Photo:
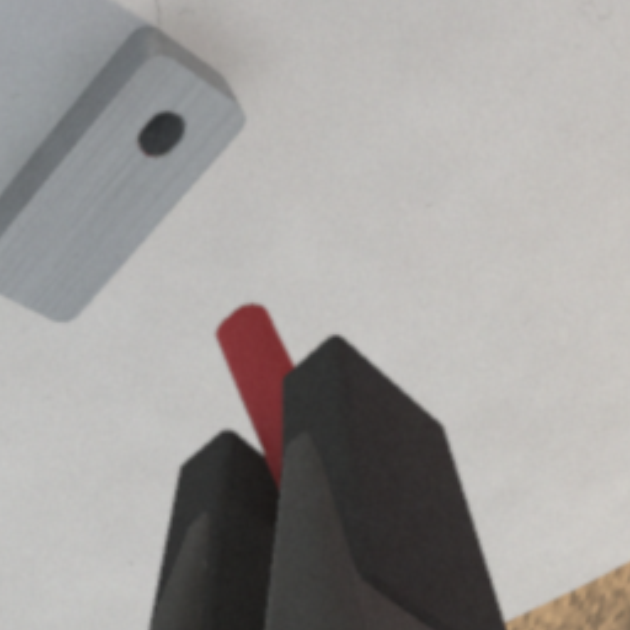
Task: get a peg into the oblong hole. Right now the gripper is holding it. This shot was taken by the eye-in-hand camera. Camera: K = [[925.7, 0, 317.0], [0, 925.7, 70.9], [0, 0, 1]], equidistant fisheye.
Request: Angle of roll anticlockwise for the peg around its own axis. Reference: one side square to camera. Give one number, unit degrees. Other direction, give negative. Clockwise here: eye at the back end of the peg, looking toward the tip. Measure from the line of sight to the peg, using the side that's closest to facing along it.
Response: 27
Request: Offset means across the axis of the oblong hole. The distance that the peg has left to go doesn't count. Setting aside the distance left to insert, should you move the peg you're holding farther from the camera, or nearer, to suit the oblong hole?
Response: Nearer
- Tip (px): [242, 325]
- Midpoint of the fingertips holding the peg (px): [311, 451]
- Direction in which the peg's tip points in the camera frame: [-0.34, -0.41, 0.84]
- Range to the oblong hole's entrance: 15.6 cm
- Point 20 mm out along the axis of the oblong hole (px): [186, 199]
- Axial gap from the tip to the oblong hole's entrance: 47 mm
